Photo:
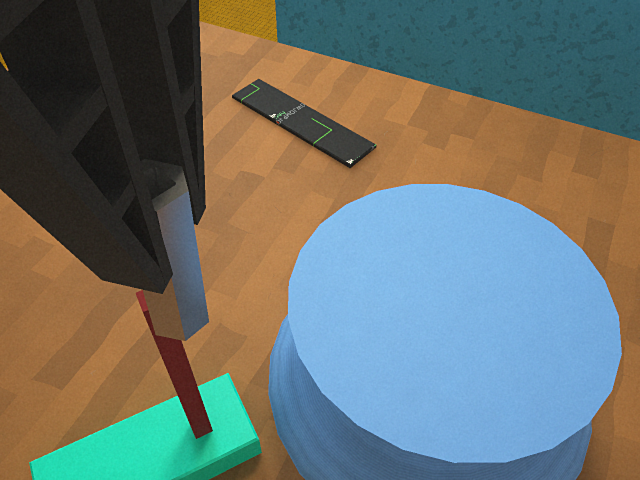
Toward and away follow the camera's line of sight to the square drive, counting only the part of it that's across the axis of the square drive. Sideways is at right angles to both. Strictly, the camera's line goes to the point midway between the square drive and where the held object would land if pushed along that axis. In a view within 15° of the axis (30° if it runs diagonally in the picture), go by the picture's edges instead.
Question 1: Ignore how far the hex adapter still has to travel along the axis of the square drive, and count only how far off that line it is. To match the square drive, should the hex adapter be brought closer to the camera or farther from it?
Farther
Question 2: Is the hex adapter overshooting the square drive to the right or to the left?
right
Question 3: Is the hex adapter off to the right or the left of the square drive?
It's off to the right.
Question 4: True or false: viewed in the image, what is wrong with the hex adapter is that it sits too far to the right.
True
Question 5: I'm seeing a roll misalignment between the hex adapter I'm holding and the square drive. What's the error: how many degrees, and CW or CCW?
21.2° CCW
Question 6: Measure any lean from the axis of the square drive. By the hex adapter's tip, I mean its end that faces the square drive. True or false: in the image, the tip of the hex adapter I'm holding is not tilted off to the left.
False
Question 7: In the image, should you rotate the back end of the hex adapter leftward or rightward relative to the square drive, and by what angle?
Leftward, 3.2°
